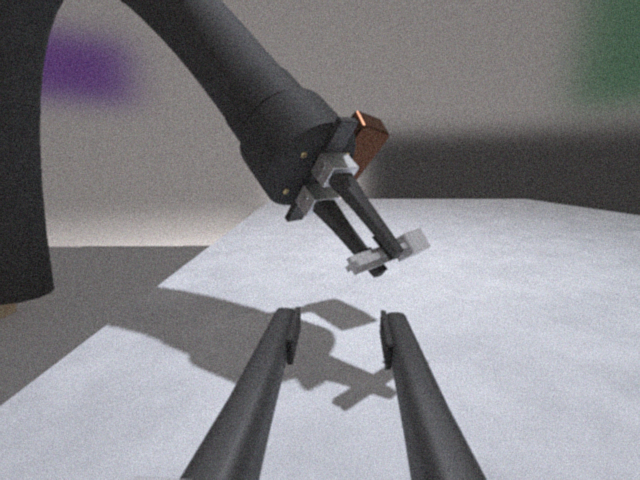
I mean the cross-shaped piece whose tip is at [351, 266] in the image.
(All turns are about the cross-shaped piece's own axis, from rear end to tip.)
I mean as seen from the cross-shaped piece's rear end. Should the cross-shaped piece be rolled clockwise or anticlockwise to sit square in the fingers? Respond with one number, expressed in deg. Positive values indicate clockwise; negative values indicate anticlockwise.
15
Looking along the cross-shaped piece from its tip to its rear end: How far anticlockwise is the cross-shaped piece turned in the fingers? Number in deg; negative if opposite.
-15
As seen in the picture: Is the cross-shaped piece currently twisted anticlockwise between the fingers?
No
